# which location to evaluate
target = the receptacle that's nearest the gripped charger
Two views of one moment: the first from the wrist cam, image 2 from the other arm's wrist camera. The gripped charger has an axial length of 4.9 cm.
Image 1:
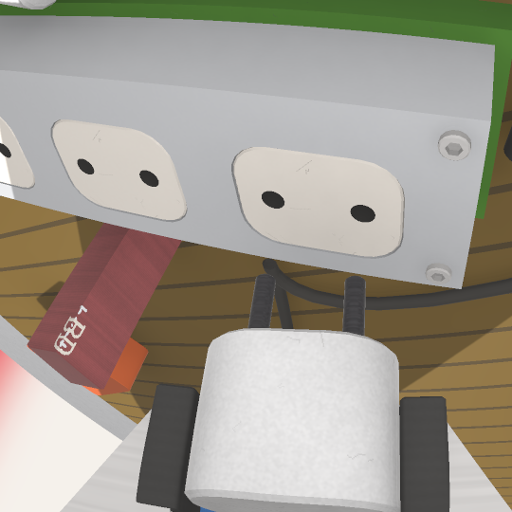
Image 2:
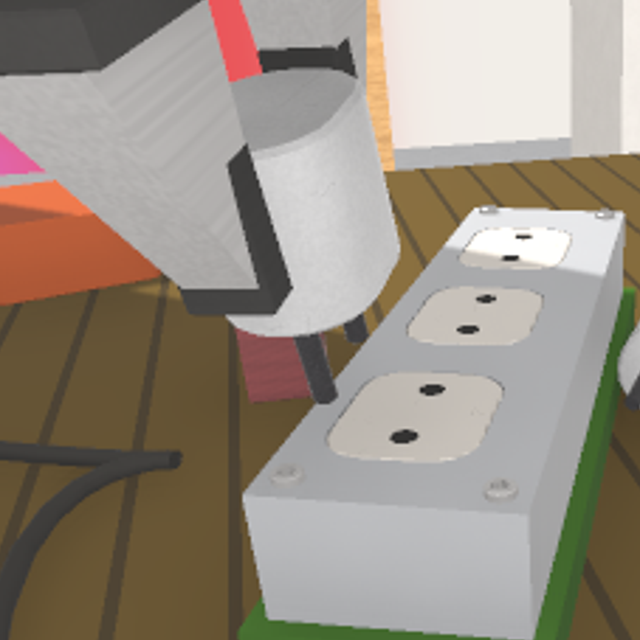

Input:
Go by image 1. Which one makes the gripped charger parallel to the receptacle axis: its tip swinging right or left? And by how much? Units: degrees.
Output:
Right, 11.3°

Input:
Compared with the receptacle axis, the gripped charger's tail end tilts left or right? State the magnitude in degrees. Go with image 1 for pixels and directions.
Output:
Right, 11.3°

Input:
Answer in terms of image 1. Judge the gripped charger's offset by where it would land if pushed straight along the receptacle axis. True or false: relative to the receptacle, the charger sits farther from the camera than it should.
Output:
True

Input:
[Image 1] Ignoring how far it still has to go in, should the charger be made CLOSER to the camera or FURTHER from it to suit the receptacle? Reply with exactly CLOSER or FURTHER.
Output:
CLOSER

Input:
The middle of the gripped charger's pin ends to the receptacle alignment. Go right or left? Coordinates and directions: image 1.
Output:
Left

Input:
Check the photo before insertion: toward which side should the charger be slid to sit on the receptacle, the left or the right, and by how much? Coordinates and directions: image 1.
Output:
The left, 4 mm

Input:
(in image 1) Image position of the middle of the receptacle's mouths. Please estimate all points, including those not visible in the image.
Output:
(317, 206)

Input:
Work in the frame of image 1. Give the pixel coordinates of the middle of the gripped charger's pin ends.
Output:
(310, 279)

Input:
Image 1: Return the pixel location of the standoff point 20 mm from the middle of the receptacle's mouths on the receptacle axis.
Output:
(287, 285)

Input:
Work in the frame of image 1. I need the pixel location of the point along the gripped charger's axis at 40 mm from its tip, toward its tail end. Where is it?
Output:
(294, 465)

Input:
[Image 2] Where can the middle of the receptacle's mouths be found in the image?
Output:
(418, 412)

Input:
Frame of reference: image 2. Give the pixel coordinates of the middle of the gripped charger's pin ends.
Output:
(343, 367)

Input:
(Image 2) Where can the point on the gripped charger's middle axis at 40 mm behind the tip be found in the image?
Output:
(282, 163)

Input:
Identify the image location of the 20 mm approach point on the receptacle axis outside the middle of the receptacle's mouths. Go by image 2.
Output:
(409, 312)

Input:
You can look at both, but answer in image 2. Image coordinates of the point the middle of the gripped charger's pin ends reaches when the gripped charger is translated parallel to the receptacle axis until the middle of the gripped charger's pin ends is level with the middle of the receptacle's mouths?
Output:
(348, 407)

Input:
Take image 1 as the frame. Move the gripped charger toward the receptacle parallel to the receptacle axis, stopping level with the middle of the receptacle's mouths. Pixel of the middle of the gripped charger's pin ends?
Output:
(320, 249)
